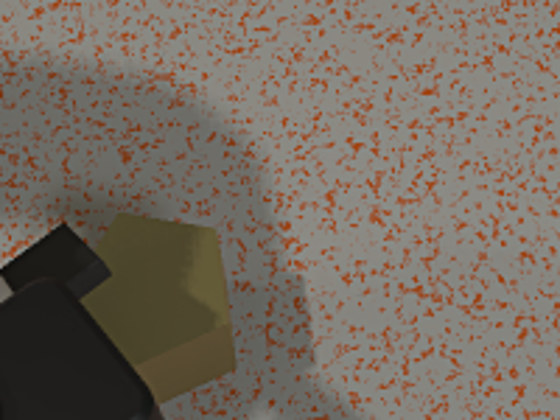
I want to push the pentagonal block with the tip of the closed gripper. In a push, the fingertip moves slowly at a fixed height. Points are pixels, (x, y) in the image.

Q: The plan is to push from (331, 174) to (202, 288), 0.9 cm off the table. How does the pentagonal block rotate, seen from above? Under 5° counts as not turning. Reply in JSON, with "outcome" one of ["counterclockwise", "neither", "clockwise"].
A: {"outcome": "neither"}
